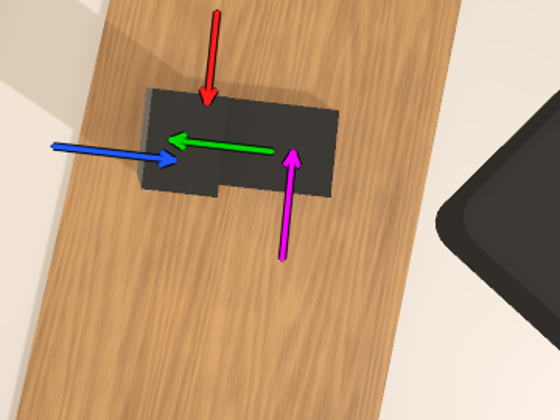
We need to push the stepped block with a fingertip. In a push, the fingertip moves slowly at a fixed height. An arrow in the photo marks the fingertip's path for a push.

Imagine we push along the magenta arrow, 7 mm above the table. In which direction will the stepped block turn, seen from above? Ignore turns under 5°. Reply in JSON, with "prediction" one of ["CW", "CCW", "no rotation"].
{"prediction": "CCW"}

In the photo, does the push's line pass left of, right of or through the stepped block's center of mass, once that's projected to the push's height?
Right of it

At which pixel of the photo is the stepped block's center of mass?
(202, 140)

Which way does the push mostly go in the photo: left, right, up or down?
up

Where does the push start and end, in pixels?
From (282, 258) to (293, 152)
